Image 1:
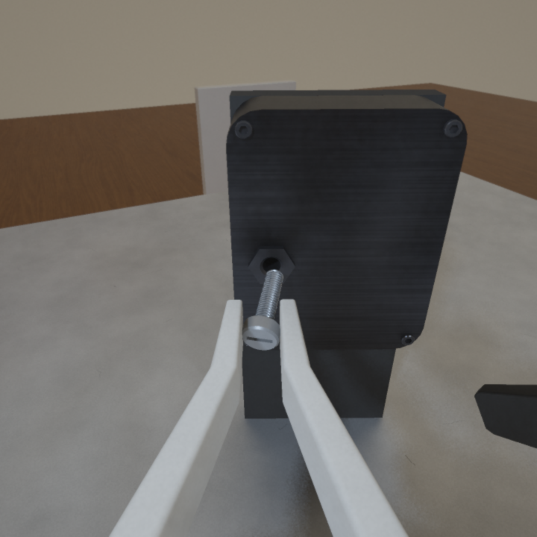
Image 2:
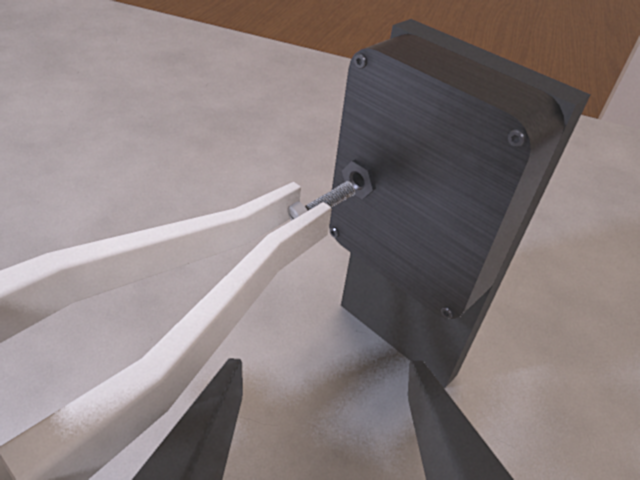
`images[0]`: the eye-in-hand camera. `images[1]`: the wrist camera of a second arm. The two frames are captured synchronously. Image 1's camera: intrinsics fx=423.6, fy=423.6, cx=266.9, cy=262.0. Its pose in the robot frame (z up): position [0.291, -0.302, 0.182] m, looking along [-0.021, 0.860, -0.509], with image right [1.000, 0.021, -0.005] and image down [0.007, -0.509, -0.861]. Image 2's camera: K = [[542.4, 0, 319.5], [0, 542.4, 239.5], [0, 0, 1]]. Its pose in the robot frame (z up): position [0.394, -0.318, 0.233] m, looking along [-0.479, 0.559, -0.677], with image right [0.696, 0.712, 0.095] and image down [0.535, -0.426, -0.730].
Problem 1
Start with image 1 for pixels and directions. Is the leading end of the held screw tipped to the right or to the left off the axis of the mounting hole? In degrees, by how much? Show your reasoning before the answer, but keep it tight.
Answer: Leading end at (275, 275)
20 mm back along its center line: (263, 323)
If it were straight, that would be at (276, 312)
The difference has a component of 13.4 px to the left
At about 3.37 px/mm, that's 13.4 / 3.37 = 4.0 mm
Its tail end leans asin(4.0 / 20) = 12° that way, so its leading end points to the right
Answer: Right, 12°
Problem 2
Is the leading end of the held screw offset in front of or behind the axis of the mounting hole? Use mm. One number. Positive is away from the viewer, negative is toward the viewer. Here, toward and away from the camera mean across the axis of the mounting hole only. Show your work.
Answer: Image 1: leading end at (275, 275), mounting hole at (271, 266)
Image 2: leading end at (351, 187), mounting hole at (356, 180)
Let g be the gap along the axis, d the offset away from image 1's camera, and s the offset to the right in image 1
s ≈ 1.0 mm
In image 1 it looks 2.9 mm out along the axis: 0.52 g + 0.86 d - 0.01 s = 2.9
In image 2 it looks 3.3 mm out along the axis: 0.75 g + 0.5 d - 0.43 s = 3.3
Solving: g = 4.6 mm, d = 0.6 mm
Answer: 0.6
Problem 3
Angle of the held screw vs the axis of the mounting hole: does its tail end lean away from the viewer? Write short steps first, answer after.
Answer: If it were straight, the held screw would be seen about 32° from end-on
It's seen about 47° from end-on
Its tail end leans 47 - 32 = 15° away from the viewer, so its leading end points toward the viewer
Answer: Yes
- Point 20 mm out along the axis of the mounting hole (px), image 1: (272, 301)
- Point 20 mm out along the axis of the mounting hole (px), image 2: (321, 200)
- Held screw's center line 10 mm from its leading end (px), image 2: (330, 199)
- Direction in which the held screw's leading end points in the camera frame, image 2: [0.82, -0.49, 0.29]
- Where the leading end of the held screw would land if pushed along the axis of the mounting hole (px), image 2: (358, 183)
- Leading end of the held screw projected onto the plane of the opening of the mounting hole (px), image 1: (274, 268)
